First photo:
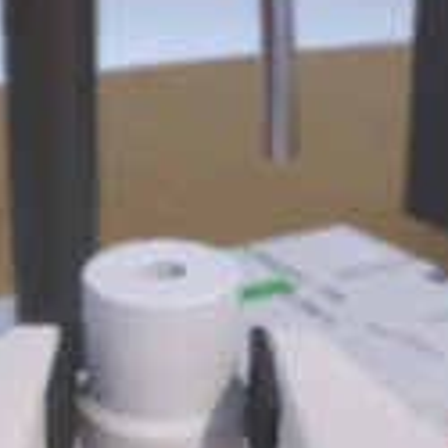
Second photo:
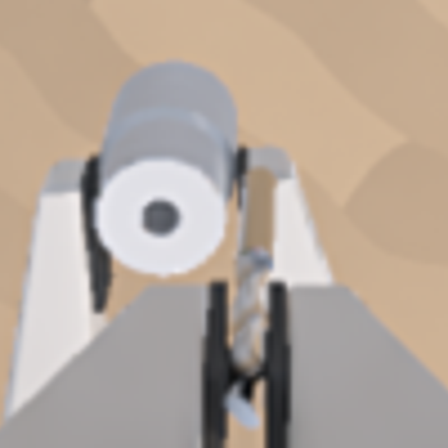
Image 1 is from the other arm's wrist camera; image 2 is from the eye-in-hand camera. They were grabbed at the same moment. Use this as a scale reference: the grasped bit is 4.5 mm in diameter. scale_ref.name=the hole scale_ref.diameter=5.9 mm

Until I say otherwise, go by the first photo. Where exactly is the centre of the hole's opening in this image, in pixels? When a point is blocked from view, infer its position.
(161, 269)
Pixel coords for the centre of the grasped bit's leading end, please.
(280, 160)
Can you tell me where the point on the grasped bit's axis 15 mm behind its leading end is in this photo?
(278, 42)
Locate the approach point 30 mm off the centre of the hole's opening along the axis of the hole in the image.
(156, 22)
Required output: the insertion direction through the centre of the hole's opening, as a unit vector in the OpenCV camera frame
[0.05, 0.90, 0.42]
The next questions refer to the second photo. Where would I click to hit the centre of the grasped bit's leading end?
(260, 181)
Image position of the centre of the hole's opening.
(160, 217)
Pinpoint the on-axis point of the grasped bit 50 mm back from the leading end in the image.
(246, 367)
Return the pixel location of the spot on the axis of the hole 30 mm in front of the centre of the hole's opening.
(145, 319)
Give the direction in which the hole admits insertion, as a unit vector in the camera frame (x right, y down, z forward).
[0.09, -0.45, 0.89]
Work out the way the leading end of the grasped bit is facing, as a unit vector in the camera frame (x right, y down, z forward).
[0.12, -0.43, 0.89]
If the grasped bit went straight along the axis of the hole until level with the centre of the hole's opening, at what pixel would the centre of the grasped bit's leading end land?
(259, 151)
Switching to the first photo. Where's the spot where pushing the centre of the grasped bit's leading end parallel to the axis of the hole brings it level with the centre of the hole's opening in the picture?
(278, 238)
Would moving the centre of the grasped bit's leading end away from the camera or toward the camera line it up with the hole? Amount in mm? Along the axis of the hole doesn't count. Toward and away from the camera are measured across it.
toward, 10.3 mm
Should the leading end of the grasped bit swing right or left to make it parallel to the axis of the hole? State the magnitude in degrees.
left, 2°
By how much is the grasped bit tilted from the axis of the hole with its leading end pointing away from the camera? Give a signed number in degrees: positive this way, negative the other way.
-2
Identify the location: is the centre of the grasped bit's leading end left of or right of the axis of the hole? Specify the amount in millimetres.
right, 14.5 mm
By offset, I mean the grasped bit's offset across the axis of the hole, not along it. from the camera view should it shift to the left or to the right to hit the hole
to the left
